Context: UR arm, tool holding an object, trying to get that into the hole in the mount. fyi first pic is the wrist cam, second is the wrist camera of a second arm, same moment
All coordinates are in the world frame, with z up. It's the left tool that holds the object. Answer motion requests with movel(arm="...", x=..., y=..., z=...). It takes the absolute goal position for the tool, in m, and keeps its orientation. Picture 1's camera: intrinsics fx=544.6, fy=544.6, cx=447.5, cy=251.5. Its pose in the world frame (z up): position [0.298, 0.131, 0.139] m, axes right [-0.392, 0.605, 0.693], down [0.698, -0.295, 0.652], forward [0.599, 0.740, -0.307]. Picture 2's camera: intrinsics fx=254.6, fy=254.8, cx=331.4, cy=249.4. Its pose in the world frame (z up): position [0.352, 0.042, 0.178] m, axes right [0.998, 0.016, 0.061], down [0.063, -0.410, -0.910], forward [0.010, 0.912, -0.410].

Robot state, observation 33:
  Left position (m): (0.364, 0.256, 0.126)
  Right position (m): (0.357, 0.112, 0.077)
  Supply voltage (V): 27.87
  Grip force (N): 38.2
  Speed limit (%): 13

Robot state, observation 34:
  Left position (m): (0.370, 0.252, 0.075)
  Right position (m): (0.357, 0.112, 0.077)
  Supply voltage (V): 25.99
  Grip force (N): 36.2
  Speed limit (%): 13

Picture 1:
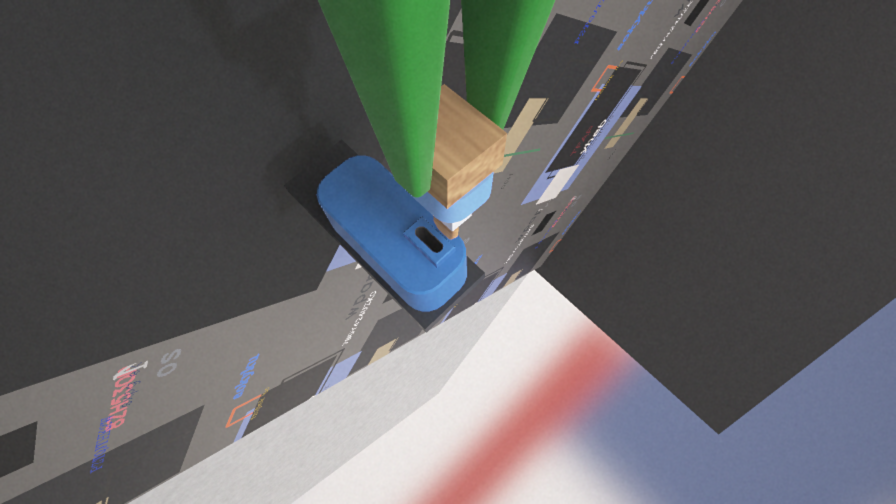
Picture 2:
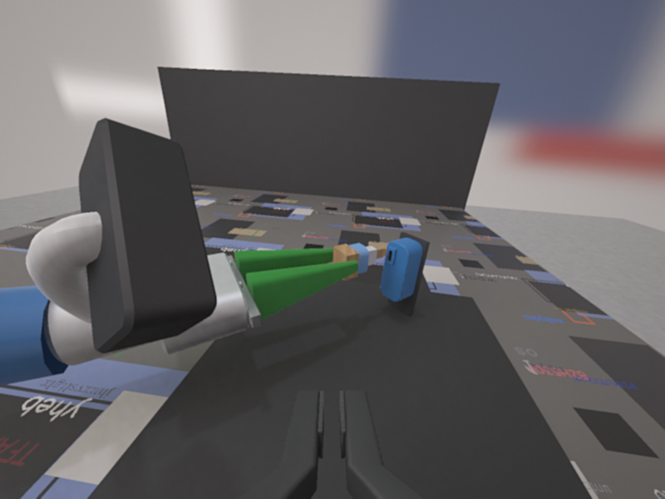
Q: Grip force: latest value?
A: 36.2 N

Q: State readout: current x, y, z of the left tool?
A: (0.370, 0.252, 0.075)

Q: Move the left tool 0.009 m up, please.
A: movel(arm="left", x=0.370, y=0.252, z=0.084)

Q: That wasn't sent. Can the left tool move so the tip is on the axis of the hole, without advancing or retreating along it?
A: movel(arm="left", x=0.374, y=0.247, z=0.073)
